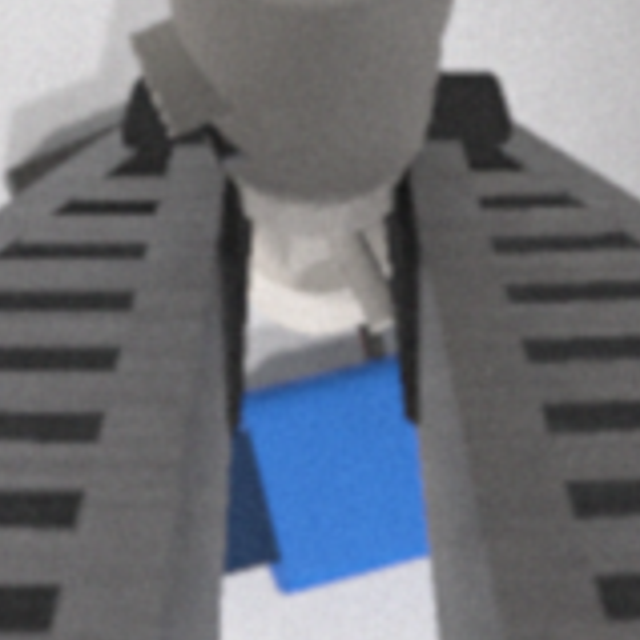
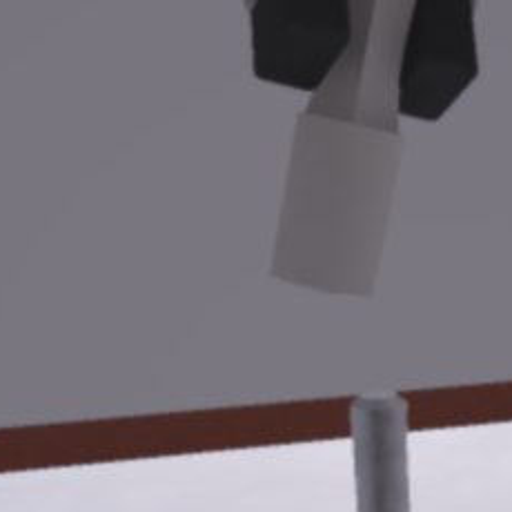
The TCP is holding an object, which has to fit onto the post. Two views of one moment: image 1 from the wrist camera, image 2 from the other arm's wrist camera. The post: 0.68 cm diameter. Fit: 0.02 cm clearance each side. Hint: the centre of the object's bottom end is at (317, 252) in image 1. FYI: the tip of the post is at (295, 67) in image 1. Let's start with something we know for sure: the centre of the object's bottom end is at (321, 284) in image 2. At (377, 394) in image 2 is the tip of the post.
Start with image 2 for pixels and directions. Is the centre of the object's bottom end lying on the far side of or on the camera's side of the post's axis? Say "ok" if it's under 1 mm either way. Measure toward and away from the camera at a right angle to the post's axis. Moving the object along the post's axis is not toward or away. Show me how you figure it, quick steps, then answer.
Image 2: leading end at (321, 284), post at (377, 394)
Image 1: leading end at (317, 252), post at (295, 67)
Let g be the gap along the axis, d the offset away from image 2's camera, and s the offset to the right in image 2
s ≈ -6.2 mm
In image 2 it looks 14.8 mm out along the axis: 0.98 g + 0.2 d = 14.8
In image 1 it looks -8.7 mm out along the axis: 0.28 g - 0.85 d - 0.44 s = -8.7
Solving: g = 11.6 mm, d = 17.3 mm
So: far side
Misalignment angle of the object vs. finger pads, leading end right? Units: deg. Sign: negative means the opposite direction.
0
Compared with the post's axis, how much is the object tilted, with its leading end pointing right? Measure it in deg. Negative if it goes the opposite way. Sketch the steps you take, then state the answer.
Leading end at (321, 284)
30 mm back along its center line: (366, 46)
If it were straight, that would be at (305, 40)
The difference has a component of 61.1 px right
At about 8.04 px/mm, that's 61.1 / 8.04 = 7.6 mm
Its tail end leans asin(7.6 / 30) = 15° that way, so its leading end points left
So: -15
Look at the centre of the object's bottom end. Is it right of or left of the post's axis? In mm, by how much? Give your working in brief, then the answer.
Leading end at (321, 284), post at (377, 394)
Gap along the axis ≈ 11.6 mm
Pushed straight on, it lands at (327, 371)
Its miss has a component of 48.6 px left
Scale that way ≈ 7.77 px/mm
Offset = 48.6 / 7.77 = 6.3 mm
So: left, 6.3 mm
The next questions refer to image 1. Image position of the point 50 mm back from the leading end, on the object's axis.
(313, 92)
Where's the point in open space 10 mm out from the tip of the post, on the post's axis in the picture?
(319, 47)
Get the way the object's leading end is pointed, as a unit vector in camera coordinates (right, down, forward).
[-0.05, 0.35, 0.93]
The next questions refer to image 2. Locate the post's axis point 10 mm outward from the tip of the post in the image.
(373, 312)
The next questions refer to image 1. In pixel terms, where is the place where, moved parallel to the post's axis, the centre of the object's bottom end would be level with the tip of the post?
(288, 262)
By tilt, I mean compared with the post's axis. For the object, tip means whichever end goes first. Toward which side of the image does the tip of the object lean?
Right
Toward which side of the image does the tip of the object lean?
Right
